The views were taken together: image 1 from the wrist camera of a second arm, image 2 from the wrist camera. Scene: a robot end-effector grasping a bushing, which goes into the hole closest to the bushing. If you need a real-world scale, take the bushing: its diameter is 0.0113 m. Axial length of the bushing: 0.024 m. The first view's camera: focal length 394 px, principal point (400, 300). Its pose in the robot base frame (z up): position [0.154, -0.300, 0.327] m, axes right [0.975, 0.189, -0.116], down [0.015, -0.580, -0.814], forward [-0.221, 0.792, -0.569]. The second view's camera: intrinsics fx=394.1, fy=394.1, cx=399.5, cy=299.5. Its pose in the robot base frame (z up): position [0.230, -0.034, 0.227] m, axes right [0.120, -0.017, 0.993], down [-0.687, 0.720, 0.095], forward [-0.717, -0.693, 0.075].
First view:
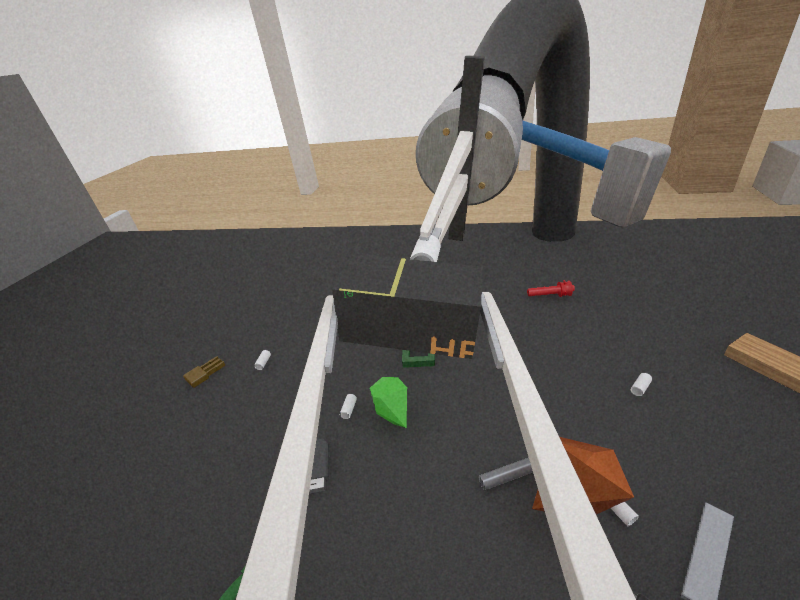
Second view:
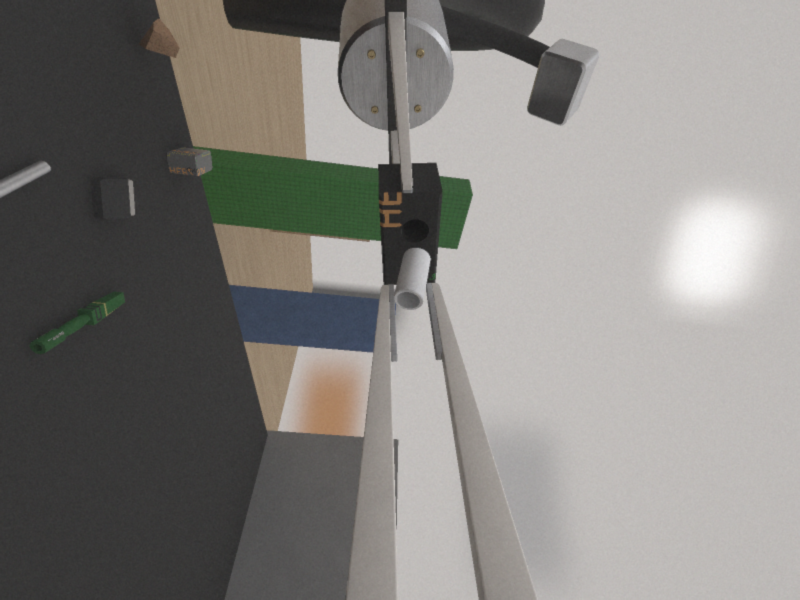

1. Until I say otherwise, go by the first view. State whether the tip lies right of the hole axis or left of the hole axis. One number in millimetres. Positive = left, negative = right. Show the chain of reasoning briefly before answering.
Tip at (421, 265), hole at (433, 282)
Gap along the axis ≈ 10.5 mm
Pushed straight in, it lands at (418, 280)
Its miss has a component of 15.3 px left
Scale that way ≈ 2.53 px/mm
Offset = 15.3 / 2.53 = 6.0 mm
So: +6.0

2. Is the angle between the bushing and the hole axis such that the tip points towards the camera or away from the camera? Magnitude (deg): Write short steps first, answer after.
Tip at (421, 265)
20 mm back along its center line: (427, 248)
If it were straight, that would be at (427, 240)
The difference has a component of 7.5 px away from the camera
At about 1.87 px/mm, that's 7.5 / 1.87 = 4.0 mm
Its rear end leans asin(4.0 / 20) = 12° that way, so its tip points towards the camera
So: towards, 12°
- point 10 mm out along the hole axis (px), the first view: (436, 267)
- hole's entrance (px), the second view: (415, 231)
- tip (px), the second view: (416, 258)
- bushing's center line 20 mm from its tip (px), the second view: (409, 292)
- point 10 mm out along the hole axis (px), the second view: (416, 246)
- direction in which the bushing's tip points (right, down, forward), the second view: [0.16, -0.72, 0.68]
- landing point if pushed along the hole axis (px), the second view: (415, 242)

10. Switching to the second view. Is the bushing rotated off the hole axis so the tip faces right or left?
right

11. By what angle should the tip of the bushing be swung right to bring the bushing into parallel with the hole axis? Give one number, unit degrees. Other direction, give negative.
-12
